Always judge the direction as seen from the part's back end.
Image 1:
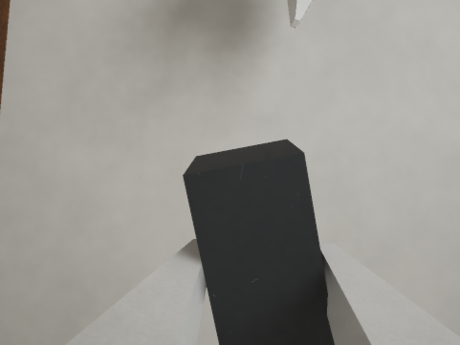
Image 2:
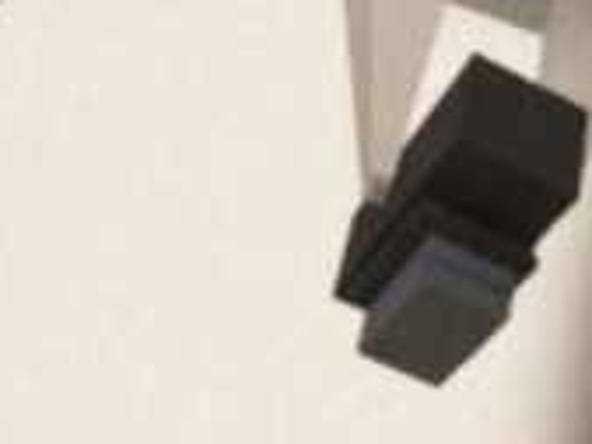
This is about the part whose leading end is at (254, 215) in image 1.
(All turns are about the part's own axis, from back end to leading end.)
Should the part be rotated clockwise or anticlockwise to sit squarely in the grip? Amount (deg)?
Clockwise, 11°
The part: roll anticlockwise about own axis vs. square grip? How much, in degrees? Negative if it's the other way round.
11
